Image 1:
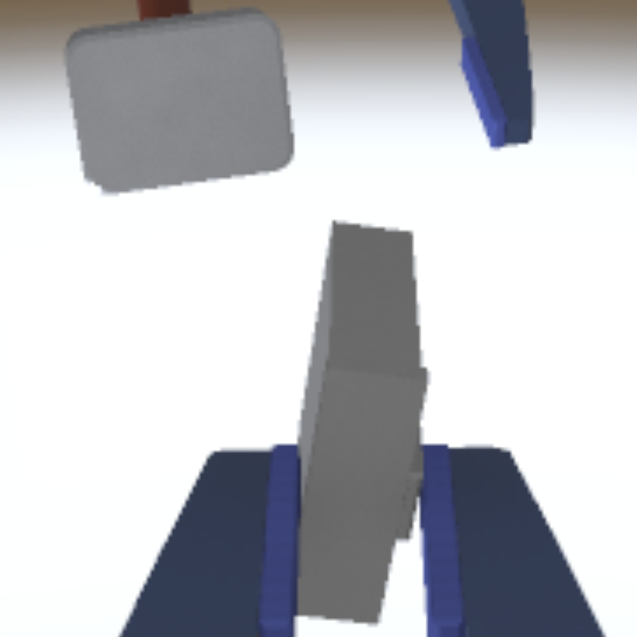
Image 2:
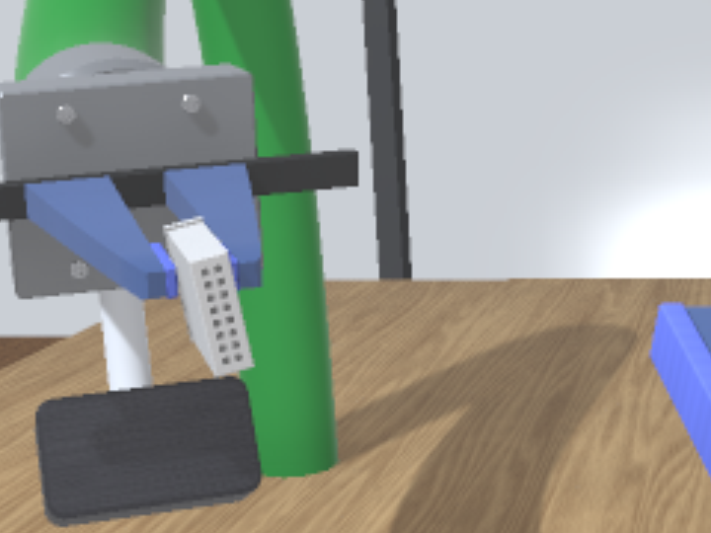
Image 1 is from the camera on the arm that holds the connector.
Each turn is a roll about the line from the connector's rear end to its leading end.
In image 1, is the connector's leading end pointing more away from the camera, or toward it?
Away

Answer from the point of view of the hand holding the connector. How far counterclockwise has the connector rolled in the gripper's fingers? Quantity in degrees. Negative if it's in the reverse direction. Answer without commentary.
-9

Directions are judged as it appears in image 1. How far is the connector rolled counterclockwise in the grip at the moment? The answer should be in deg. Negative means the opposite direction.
-9

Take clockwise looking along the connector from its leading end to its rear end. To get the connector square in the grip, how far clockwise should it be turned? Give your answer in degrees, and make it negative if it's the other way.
9

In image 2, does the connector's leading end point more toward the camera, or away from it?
Toward
